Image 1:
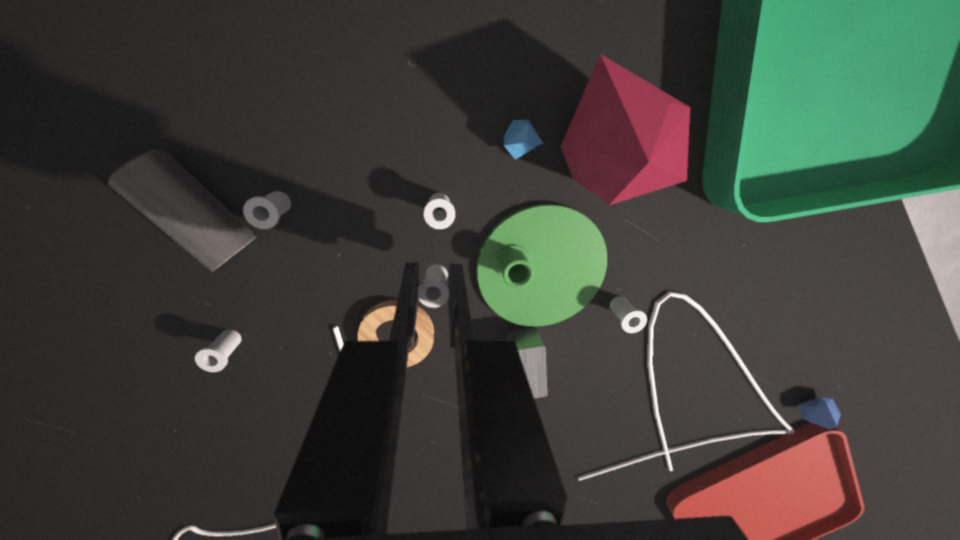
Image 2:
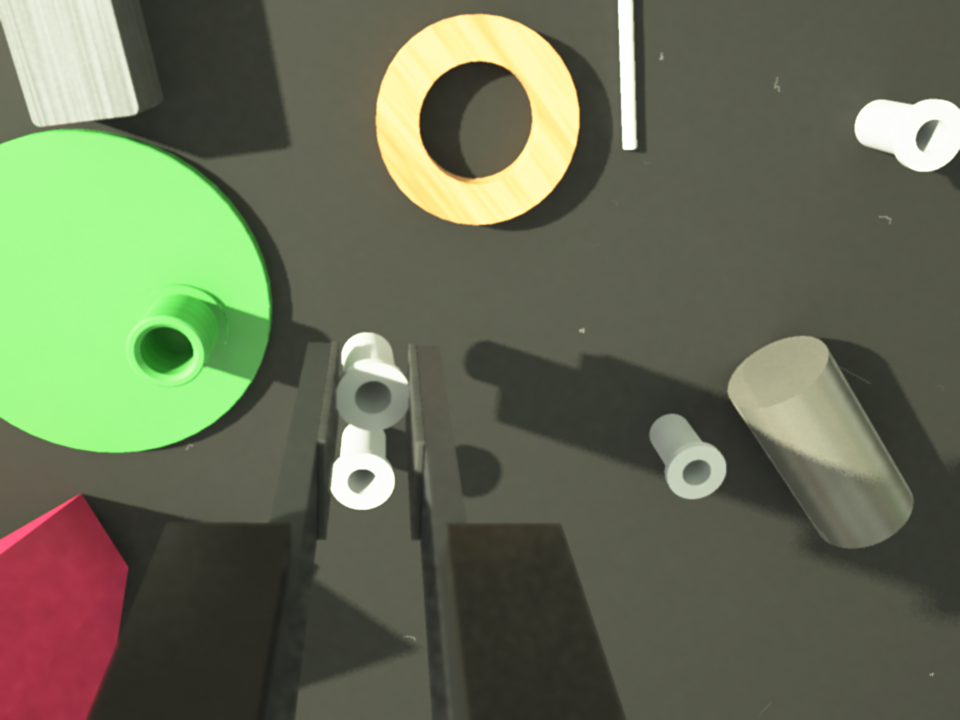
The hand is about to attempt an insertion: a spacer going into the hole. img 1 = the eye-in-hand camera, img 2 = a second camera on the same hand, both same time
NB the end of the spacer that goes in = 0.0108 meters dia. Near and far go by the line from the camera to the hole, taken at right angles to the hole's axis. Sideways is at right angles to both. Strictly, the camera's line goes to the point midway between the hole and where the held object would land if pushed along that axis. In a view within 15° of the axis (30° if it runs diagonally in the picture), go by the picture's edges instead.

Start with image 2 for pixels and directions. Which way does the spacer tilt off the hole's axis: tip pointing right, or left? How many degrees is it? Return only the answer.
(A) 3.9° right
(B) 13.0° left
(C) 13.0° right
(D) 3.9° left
D
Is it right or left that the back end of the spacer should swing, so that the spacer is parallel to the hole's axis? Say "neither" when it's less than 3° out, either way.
left
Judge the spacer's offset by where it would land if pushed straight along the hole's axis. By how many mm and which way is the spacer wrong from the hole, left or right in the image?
40.1 mm right
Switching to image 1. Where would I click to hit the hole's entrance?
[518, 274]
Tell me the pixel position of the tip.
[436, 274]
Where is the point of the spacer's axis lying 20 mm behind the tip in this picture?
[433, 292]
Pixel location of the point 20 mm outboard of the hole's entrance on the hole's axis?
[526, 292]
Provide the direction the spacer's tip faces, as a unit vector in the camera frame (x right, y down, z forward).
[-0.03, -0.40, 0.92]
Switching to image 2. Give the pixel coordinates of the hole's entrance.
[165, 353]
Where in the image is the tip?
[367, 355]
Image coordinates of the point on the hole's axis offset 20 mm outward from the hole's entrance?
[141, 391]
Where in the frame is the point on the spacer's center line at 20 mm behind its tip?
[372, 394]
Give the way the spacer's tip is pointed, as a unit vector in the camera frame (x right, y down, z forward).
[-0.17, -0.39, 0.91]
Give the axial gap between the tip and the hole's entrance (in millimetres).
0.5 mm
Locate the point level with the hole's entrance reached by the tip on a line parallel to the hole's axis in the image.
[367, 355]
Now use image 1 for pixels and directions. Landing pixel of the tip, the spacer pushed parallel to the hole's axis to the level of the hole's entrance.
[436, 273]
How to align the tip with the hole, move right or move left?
right
